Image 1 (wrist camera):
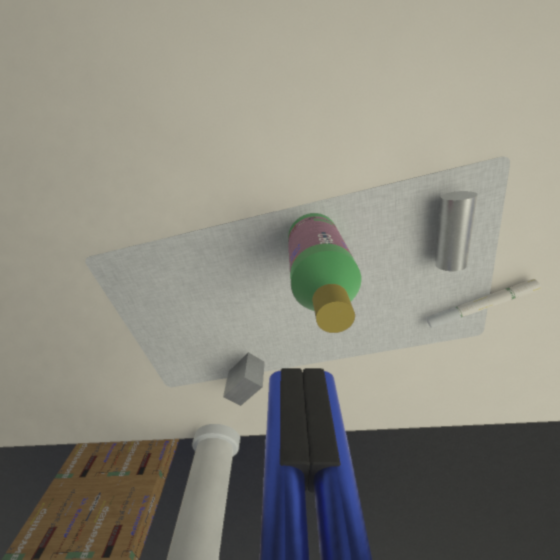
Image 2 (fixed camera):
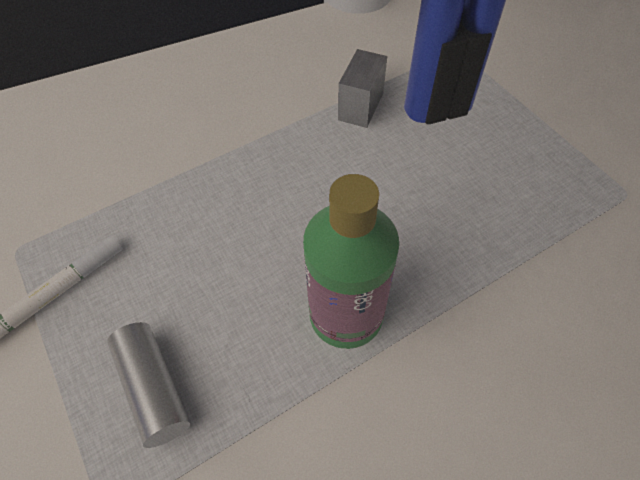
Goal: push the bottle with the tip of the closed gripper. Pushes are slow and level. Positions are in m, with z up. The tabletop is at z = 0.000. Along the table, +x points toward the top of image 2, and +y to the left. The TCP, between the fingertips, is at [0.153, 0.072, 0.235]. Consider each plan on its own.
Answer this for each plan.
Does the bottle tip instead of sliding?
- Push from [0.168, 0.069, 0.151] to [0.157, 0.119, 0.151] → Yes.
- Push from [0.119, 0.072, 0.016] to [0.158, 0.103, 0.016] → No.
